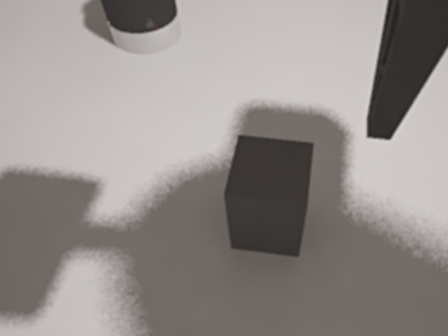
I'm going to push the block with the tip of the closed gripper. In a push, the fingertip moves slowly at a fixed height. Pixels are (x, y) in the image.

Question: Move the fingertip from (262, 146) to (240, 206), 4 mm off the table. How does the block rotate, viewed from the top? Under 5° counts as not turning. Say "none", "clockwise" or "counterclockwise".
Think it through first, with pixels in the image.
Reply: In the image, it goes mostly down.
The center of mass is at (270, 198). Projected to the push's height, it's at (269, 219).
The push's line passes left of the center of mass.
Pushing down, left of the center of mass, turns it counterclockwise.
Answer: counterclockwise
